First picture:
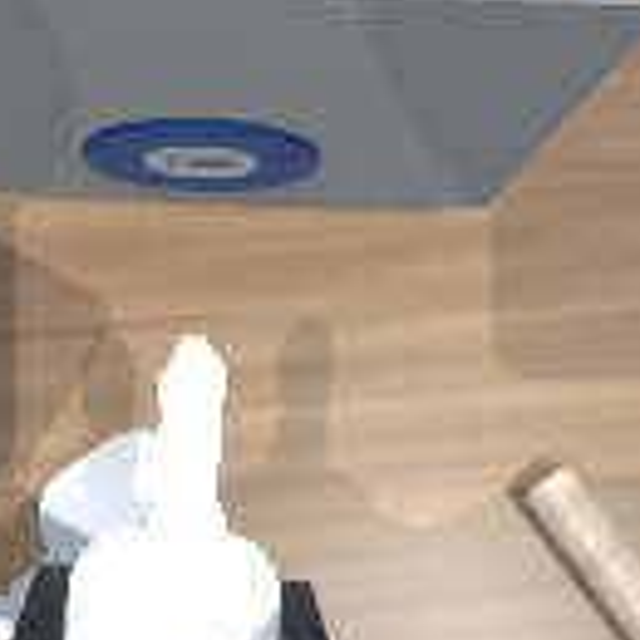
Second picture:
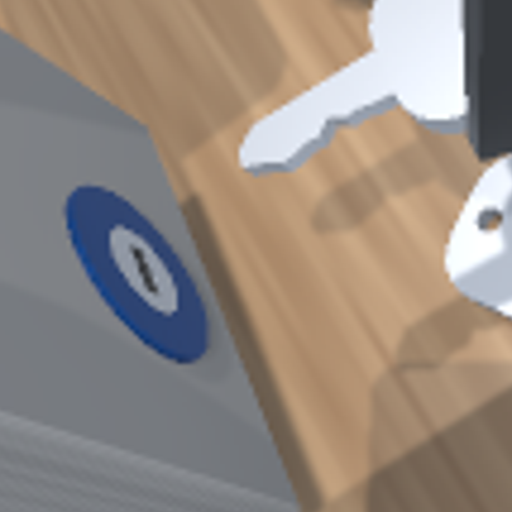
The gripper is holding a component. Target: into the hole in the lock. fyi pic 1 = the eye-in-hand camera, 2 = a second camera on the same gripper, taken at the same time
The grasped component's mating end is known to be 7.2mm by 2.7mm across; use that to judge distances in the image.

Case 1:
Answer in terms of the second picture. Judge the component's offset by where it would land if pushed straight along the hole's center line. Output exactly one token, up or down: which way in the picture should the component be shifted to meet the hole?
down
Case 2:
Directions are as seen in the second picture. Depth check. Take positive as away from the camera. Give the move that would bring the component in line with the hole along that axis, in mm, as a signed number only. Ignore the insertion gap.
+5.4
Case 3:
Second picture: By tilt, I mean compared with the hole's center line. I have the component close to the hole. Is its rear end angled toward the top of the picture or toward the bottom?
Bottom
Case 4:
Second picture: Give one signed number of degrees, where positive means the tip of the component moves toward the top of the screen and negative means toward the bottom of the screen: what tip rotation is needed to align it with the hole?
-3
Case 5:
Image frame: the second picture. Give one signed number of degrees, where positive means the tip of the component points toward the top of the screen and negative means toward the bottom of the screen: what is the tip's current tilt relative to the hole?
3
